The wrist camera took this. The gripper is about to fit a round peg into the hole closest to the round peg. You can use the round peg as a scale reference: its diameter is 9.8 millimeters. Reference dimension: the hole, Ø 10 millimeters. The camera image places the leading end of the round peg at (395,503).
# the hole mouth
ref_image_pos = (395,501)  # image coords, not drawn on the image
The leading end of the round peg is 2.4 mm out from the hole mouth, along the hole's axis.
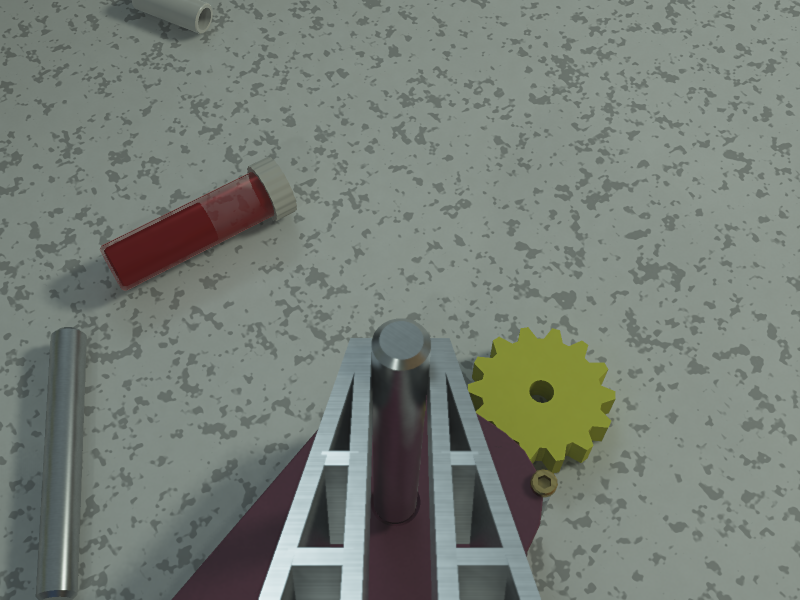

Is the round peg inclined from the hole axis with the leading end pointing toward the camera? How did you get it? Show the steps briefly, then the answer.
If it were straight, the round peg would be seen about 18° from end-on
It's seen about 20° from end-on
Its top leans 20 - 18 = 2° away from the camera, so its leading end points toward the camera
=> Yes

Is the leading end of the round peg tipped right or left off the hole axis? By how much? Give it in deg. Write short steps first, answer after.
Leading end at (395,503)
50 mm back along its center line: (398,408)
If it were straight, that would be at (393,417)
The difference has a component of 5.2 px right
At about 5.44 px/mm, that's 5.2 / 5.44 = 1.0 mm
Its top leans asin(1.0 / 50) = 1° that way, so its leading end points left
=> Left, 1°

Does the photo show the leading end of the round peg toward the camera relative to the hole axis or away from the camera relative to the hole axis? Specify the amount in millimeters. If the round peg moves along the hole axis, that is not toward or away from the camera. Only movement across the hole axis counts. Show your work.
Leading end at (395,503), hole at (395,501)
Gap along the axis ≈ 2.4 mm
Pushed straight in, it lands at (395,507)
Its miss has a component of 5.2 px toward the camera
Scale that way ≈ 4.21 px/mm
Offset = 5.2 / 4.21 = 1.2 mm
=> Toward, 1.2 mm

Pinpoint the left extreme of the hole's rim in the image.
(373,502)

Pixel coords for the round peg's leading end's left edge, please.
(379,503)

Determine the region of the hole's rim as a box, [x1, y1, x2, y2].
[373, 481, 417, 523]
